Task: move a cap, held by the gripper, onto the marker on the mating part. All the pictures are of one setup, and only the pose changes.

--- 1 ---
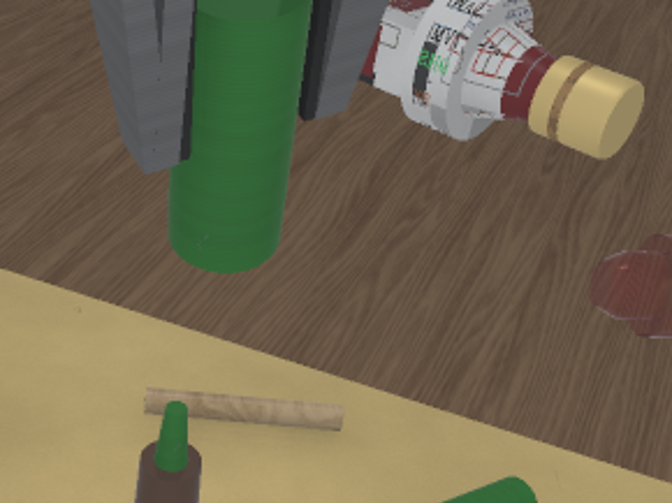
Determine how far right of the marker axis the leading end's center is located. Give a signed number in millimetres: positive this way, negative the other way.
4
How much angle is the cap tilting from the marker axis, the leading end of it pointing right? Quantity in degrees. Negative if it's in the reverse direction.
2
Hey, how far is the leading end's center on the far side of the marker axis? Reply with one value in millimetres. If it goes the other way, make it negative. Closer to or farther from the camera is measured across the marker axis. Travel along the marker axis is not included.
2

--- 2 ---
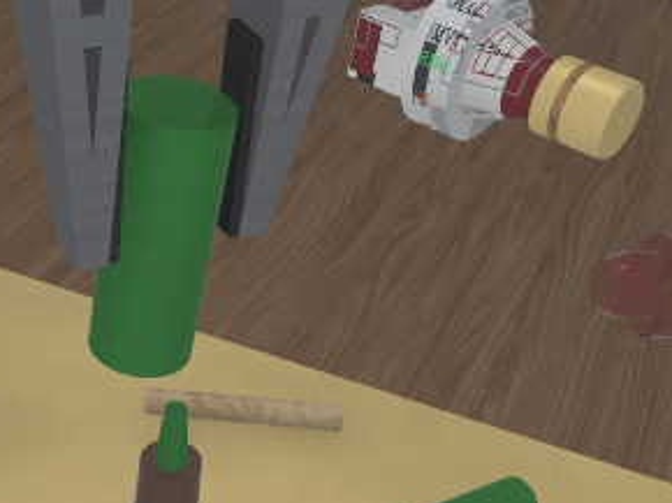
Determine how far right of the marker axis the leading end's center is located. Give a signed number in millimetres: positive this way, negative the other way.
-6
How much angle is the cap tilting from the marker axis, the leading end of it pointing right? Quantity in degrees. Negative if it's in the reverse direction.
-4
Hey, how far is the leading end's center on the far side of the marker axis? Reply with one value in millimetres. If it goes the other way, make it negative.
0

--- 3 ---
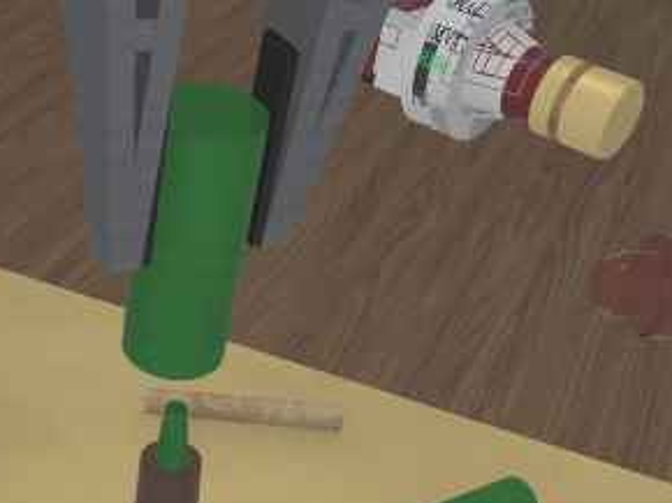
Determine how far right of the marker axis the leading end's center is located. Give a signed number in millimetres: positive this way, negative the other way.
-1
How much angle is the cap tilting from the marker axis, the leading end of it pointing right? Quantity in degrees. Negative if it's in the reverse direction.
-3
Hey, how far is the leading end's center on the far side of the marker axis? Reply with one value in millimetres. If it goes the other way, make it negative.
1

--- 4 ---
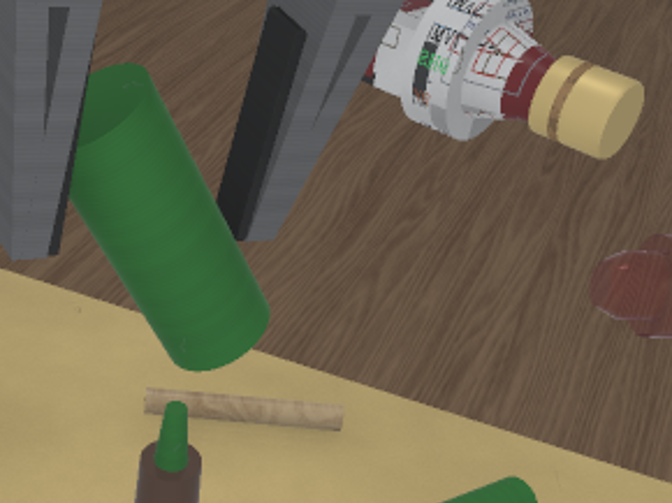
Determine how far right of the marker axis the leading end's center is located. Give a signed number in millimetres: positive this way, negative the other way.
5
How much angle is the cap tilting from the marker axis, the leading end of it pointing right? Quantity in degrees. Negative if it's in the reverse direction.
29
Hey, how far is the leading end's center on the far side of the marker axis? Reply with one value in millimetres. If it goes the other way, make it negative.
-5

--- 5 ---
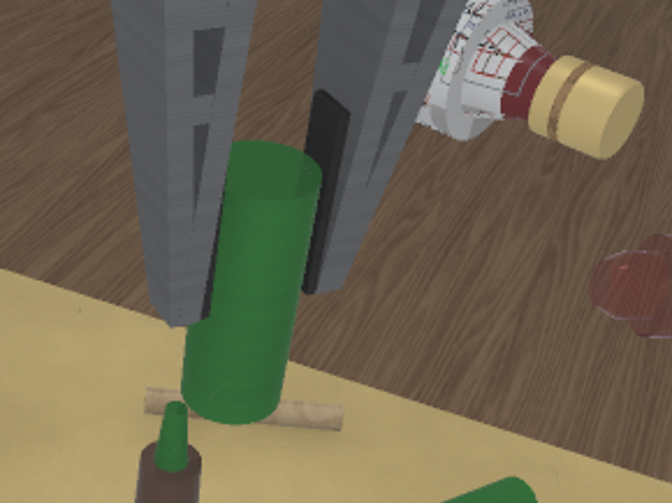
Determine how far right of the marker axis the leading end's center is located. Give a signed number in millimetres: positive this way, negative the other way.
7
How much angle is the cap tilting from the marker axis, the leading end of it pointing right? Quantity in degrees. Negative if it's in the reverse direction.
0
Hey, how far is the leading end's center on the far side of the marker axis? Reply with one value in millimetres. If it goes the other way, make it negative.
1

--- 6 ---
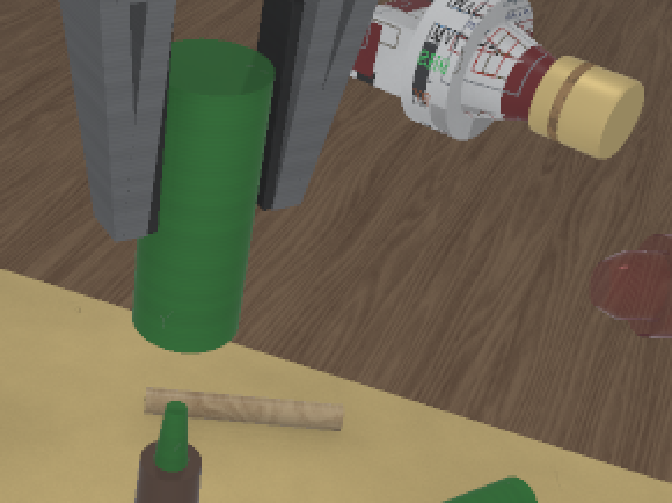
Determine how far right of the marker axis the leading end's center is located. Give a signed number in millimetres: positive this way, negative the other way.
0
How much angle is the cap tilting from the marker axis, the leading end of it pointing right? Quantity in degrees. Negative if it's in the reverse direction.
0
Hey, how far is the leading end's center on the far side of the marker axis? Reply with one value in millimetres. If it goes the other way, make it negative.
0
